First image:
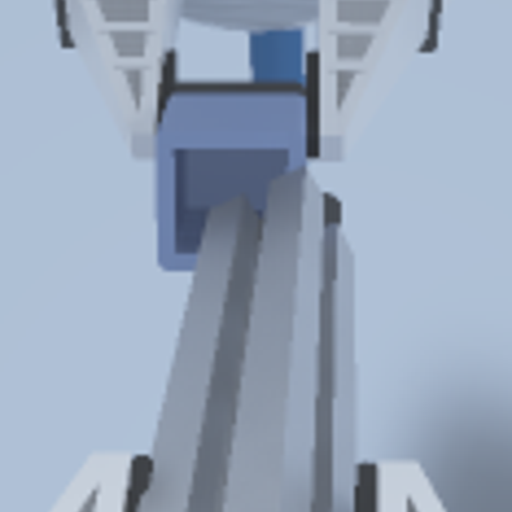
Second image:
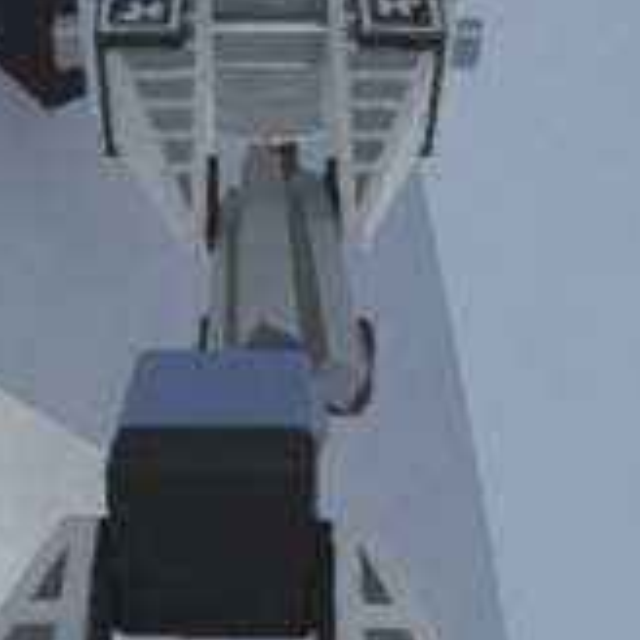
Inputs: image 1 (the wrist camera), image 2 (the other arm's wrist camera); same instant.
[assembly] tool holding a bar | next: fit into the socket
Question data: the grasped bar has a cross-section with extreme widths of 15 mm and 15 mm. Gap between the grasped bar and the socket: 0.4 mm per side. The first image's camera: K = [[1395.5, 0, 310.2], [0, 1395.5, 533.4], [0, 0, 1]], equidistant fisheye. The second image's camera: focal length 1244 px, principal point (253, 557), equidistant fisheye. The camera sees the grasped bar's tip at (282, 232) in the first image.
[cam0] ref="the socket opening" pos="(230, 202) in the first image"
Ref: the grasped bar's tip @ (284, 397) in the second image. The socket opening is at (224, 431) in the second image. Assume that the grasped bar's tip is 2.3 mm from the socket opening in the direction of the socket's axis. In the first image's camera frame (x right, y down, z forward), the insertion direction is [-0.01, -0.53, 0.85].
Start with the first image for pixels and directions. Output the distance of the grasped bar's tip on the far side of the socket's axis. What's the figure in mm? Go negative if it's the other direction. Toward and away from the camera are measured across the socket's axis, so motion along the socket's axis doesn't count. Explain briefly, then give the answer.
Leading end at (282, 232), socket at (230, 202)
Gap along the axis ≈ 2.3 mm
Pushed straight in, it lands at (282, 226)
Its miss has a component of 19.7 px farther from the camera
Scale that way ≈ 6.68 px/mm
Offset = 19.7 / 6.68 = 2.9 mm
So: +2.9
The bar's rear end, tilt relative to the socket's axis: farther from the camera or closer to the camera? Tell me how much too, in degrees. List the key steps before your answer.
If it were straight, the bar would be seen about 20° from end-on
It's seen about 22° from end-on
Its rear end leans 22 - 20 = 2° farther from the camera, so its leading end points closer to the camera
So: farther, 2 degrees
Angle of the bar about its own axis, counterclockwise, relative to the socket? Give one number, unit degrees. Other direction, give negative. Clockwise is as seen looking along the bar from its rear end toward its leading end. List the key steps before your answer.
Across its leading end, its midline runs from (234, 253) to (330, 210)
Matched to the socket, that would run from (228, 230) to (336, 233)
So it's rolled about 28° counterclockwise
So: +28
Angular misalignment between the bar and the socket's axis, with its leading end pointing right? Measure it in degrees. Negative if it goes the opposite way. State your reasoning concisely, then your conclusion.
Leading end at (282, 232)
50 mm back along its center line: (263, 405)
If it were straight, that would be at (276, 391)
The difference has a component of 11.7 px left
At about 9.31 px/mm, that's 11.7 / 9.31 = 1.3 mm
Its rear end leans asin(1.3 / 50) = 1° that way, so its leading end points right
So: +1
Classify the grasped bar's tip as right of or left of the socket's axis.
right
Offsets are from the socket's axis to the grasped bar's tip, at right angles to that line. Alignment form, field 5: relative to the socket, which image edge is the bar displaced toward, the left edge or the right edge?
Right edge
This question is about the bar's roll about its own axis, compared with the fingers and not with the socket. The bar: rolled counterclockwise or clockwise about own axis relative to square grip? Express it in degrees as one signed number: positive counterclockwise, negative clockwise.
+28
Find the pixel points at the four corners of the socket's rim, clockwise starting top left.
(173, 148), (288, 149), (286, 255), (175, 254)
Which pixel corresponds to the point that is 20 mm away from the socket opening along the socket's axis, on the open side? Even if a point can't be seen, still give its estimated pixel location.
(223, 252)
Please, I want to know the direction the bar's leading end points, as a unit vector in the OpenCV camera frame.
[0.02, -0.56, 0.83]
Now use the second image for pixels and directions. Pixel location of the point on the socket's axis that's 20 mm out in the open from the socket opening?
(230, 369)
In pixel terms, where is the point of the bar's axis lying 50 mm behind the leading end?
(275, 262)
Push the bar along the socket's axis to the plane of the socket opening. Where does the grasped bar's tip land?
(284, 405)
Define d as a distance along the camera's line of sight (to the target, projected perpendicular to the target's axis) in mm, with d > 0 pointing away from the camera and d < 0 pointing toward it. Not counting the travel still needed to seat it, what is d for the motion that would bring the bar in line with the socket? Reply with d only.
3.8
